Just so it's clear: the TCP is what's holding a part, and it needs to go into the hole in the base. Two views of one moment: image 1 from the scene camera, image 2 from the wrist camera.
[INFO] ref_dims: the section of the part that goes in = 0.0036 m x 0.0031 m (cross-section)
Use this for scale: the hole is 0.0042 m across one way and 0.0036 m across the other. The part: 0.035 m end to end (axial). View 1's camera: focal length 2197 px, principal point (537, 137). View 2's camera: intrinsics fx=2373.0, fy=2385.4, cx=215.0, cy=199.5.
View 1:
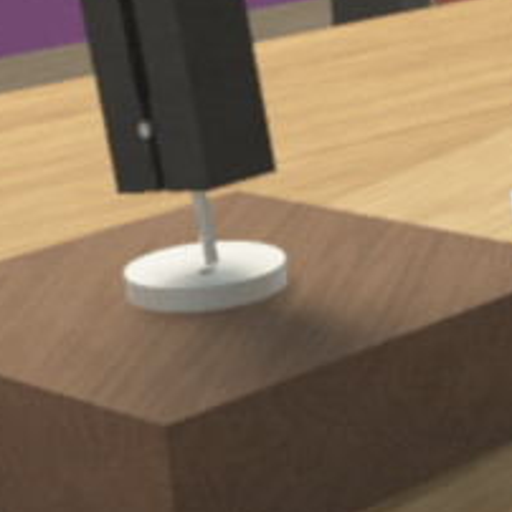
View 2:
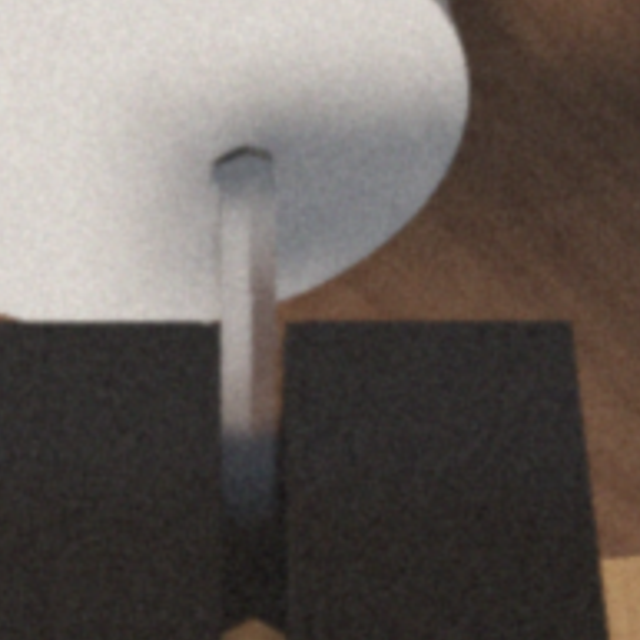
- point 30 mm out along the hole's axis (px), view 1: (194, 142)
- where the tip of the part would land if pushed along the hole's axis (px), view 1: (212, 269)
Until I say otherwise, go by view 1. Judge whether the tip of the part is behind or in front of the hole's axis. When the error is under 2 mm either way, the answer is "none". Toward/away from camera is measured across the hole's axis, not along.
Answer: none
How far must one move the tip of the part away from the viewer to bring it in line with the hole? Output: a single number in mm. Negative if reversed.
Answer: -1.0
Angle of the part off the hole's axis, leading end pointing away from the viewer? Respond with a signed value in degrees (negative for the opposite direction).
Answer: -7
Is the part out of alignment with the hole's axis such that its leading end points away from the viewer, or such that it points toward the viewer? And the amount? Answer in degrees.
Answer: 7° toward
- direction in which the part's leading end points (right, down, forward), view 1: [0.17, 0.98, 0.13]
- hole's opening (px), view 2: (243, 170)
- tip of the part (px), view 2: (247, 171)
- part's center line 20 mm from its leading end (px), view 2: (250, 450)
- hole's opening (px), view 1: (207, 270)
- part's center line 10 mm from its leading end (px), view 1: (204, 220)
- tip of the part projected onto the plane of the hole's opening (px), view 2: (243, 153)
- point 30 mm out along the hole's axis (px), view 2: (330, 599)
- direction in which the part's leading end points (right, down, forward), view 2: [0.00, -0.76, 0.65]
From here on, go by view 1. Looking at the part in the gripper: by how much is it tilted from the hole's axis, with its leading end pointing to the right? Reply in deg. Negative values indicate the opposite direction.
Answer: 5
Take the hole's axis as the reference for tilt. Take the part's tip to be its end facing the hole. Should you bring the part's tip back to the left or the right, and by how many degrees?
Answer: The left, 5°
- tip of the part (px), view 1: (212, 262)
